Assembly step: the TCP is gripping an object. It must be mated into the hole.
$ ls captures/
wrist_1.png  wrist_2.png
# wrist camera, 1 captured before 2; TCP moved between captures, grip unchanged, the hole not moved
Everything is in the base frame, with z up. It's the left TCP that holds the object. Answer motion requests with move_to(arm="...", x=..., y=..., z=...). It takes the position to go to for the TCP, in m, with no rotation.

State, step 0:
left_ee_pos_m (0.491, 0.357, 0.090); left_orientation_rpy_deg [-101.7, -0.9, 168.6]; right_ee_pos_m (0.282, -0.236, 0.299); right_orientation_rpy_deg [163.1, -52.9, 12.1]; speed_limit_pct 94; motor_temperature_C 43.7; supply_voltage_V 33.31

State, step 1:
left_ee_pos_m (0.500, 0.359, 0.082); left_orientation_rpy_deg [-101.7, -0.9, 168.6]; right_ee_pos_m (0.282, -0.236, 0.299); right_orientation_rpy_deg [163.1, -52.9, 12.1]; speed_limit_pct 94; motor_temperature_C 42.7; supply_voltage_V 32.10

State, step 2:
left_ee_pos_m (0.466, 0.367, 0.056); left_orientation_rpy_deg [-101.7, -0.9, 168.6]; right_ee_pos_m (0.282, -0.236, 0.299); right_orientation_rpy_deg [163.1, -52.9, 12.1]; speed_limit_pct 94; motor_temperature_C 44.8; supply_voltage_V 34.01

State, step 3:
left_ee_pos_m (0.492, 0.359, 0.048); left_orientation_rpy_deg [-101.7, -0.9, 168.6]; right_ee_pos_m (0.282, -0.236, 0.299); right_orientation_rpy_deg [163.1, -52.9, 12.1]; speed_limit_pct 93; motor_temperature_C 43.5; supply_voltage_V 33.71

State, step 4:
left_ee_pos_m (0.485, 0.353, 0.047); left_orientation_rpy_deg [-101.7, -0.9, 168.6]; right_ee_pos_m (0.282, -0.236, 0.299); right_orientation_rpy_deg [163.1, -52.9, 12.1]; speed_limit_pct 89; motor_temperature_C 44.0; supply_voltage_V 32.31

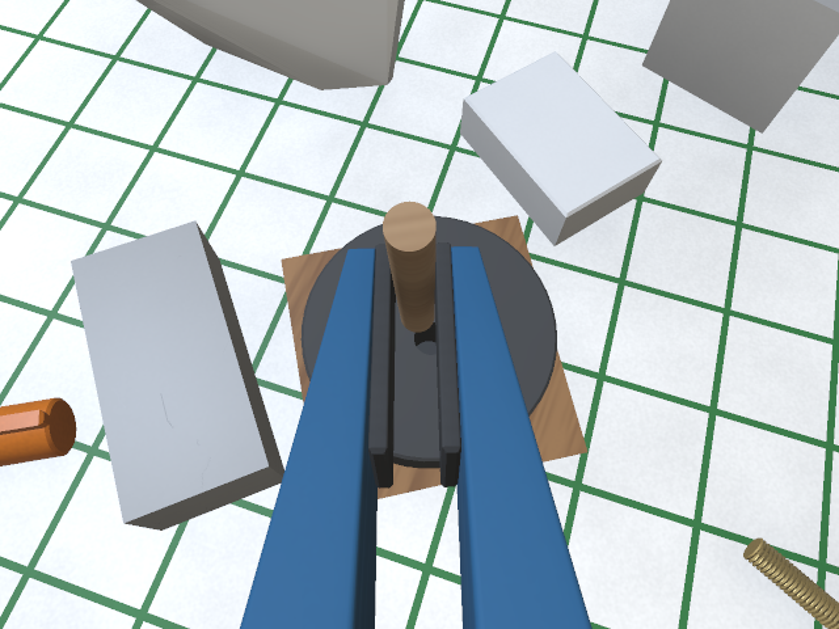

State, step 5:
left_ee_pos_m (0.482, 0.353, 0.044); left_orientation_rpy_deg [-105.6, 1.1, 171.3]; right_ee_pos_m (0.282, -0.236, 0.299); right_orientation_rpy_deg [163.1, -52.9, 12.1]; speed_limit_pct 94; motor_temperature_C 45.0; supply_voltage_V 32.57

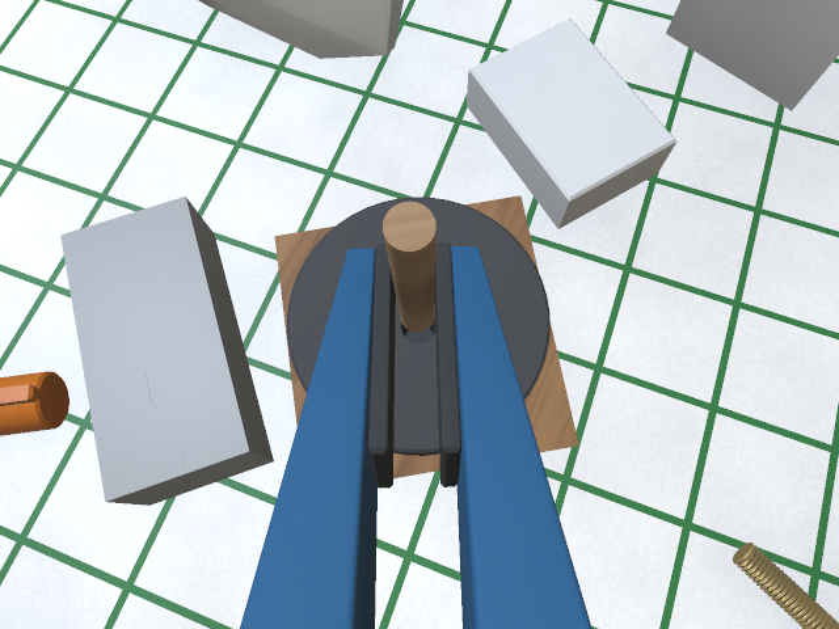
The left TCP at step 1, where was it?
(0.500, 0.359, 0.082)
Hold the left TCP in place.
move_to(arm="left", x=0.482, y=0.353, z=0.044)
